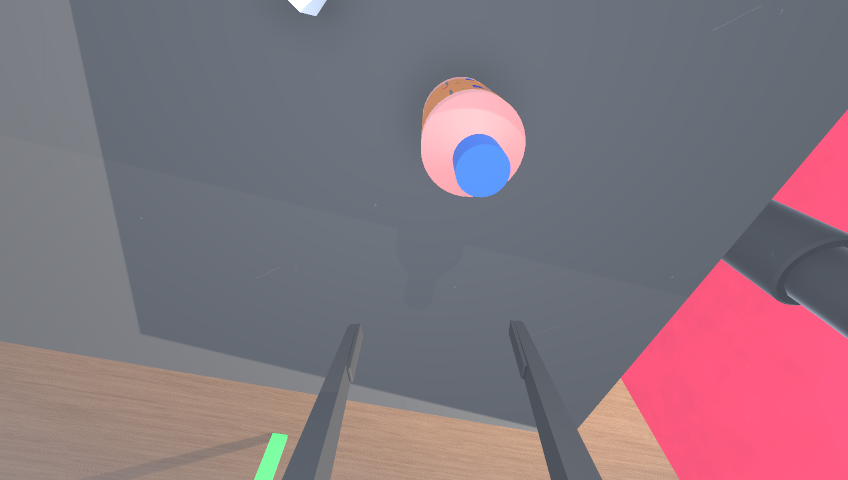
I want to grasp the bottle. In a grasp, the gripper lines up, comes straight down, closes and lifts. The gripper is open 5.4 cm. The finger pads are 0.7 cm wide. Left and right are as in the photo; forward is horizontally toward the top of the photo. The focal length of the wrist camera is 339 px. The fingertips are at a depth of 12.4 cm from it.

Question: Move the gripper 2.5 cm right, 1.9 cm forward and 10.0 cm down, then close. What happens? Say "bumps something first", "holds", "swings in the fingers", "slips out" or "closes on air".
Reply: slips out
